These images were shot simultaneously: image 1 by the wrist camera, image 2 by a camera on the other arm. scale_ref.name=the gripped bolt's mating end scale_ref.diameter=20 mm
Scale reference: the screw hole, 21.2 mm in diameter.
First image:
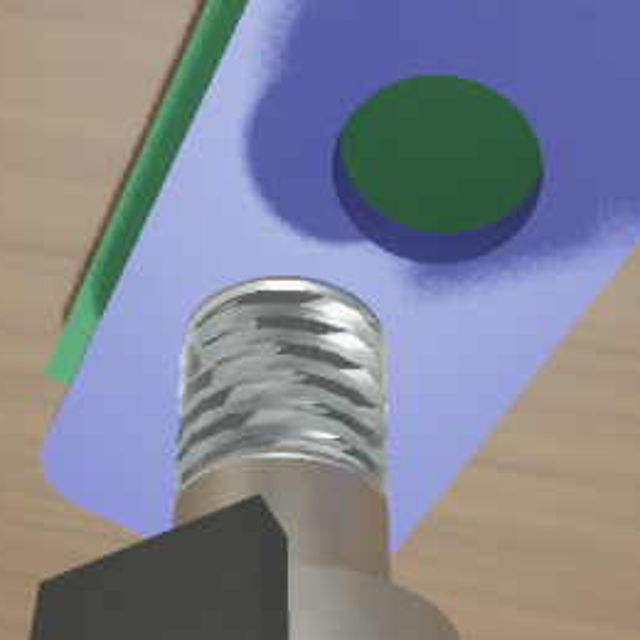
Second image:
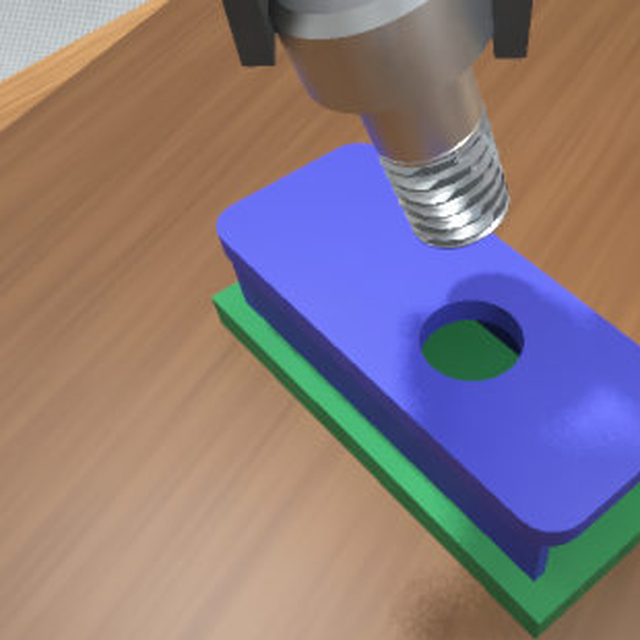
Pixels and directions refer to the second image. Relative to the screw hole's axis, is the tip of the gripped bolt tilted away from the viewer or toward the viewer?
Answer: Away
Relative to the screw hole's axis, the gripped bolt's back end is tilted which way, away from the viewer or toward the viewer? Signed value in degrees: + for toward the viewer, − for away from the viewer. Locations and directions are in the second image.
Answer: 2.7
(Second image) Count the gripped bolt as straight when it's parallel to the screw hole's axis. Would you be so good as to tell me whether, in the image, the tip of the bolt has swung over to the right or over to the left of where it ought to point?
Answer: It has swung 16.3° over to the right.
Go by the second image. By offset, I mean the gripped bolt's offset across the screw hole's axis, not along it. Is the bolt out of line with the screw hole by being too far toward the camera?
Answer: No
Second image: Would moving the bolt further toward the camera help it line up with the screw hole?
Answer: Yes
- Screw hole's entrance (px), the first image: [436, 174]
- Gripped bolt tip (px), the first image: [283, 338]
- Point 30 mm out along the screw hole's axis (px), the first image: [403, 354]
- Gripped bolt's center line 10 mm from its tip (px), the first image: [282, 423]
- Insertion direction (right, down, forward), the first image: [0.17, -0.71, 0.68]
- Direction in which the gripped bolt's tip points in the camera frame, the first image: [0.02, -0.87, 0.49]
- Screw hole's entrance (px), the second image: [471, 339]
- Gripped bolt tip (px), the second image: [460, 212]
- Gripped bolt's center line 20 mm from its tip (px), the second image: [427, 122]
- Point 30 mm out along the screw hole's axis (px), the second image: [473, 220]
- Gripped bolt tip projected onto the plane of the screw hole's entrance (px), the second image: [460, 287]
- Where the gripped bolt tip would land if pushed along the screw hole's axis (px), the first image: [314, 228]
